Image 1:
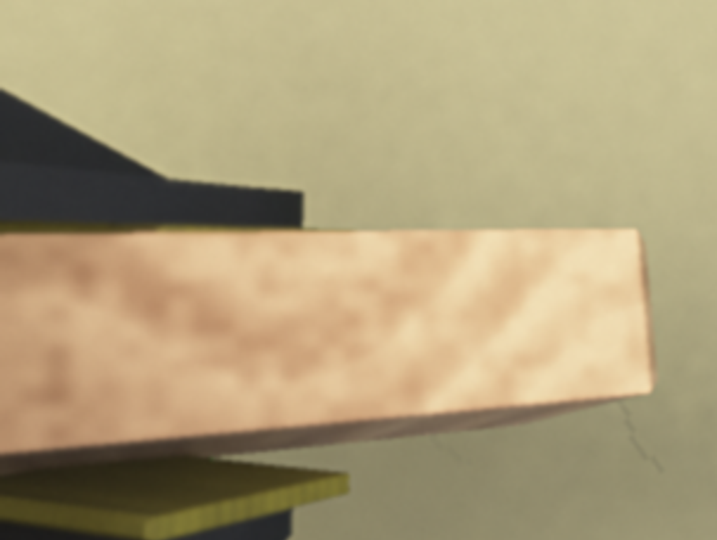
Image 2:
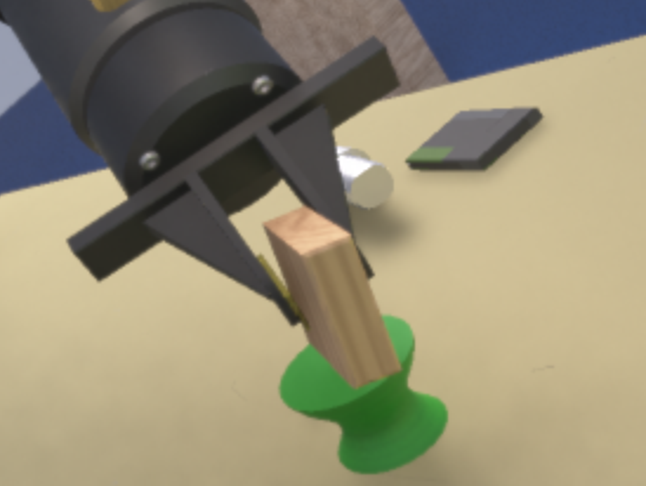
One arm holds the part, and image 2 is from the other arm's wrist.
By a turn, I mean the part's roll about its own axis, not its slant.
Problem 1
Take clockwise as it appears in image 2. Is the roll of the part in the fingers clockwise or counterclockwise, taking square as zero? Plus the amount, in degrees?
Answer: 12° clockwise
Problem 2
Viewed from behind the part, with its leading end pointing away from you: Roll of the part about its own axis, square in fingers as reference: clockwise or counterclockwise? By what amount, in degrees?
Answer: 12° counterclockwise
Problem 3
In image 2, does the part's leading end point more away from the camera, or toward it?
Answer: Toward
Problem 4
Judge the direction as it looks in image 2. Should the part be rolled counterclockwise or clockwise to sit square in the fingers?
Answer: Counterclockwise
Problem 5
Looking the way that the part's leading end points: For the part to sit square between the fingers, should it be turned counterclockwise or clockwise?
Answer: Clockwise
